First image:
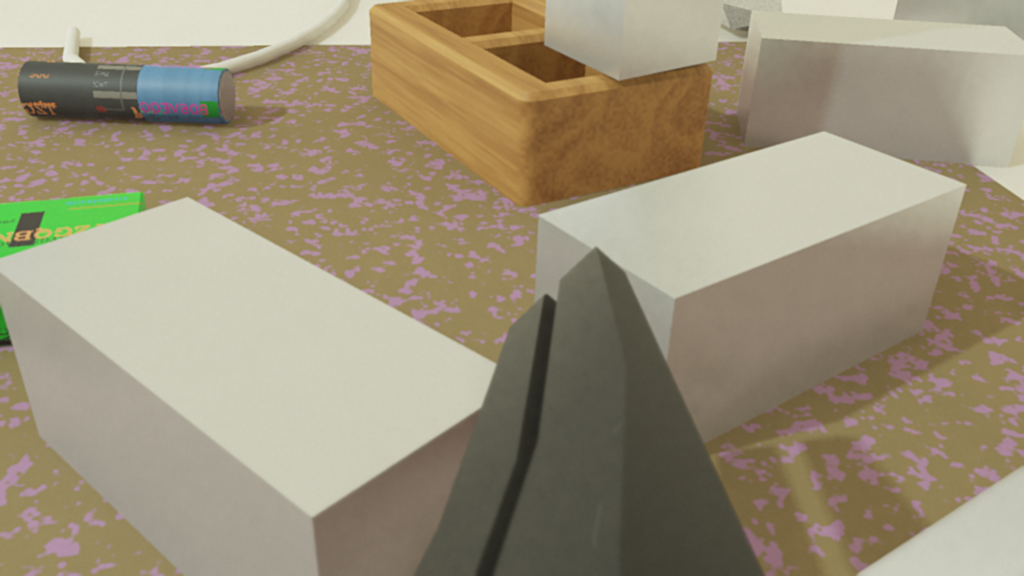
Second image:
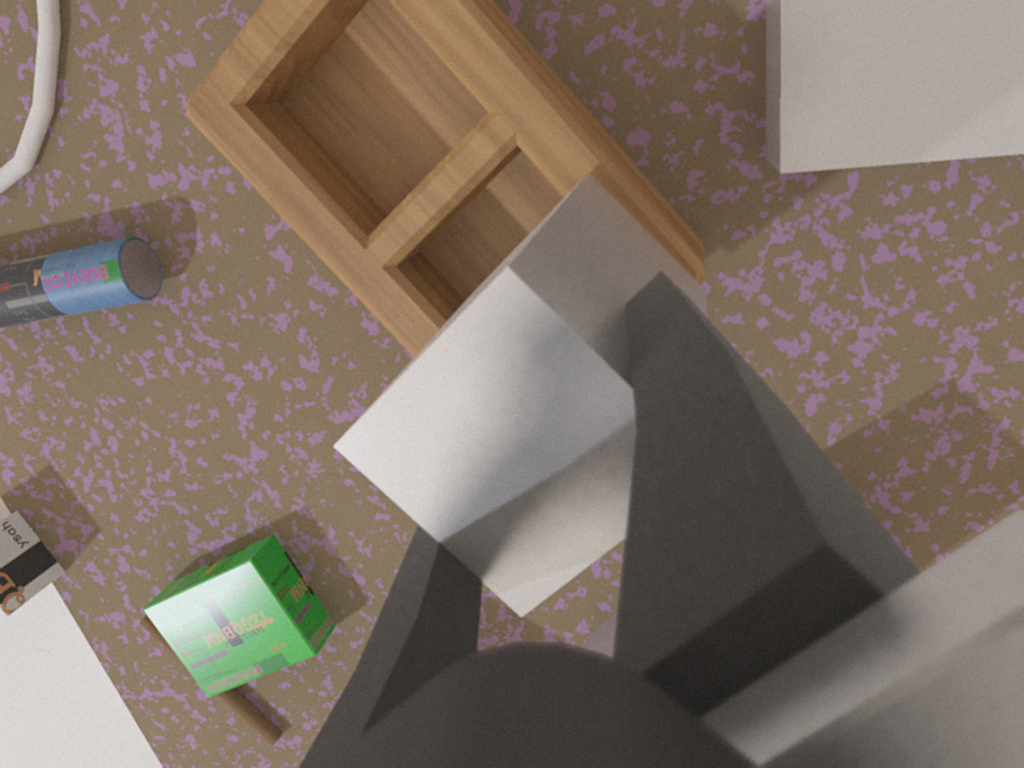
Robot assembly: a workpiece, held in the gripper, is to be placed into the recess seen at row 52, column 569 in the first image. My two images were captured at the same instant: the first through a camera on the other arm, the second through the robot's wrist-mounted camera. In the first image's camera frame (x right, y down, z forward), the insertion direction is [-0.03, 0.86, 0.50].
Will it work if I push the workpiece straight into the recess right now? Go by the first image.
Not yet. Roll the workpiece 3° clockwise, as seen from its tail end. Move the workpiece 18 mm left and 4 mm farther from the camera. Then slide it straight in.
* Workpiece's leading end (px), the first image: [628, 52]
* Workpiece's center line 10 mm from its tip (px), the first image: [631, 18]
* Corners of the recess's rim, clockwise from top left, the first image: [478, 42], [588, 29], [665, 62], [548, 80]
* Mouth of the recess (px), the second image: [512, 276]
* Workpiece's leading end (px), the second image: [589, 288]
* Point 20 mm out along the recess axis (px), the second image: [493, 296]
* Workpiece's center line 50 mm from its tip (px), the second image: [554, 366]
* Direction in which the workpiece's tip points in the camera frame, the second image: [0.20, -0.37, 0.91]
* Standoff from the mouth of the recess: 2 mm
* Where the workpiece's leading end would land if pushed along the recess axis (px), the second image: [590, 286]
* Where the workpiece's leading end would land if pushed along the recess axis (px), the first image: [628, 59]
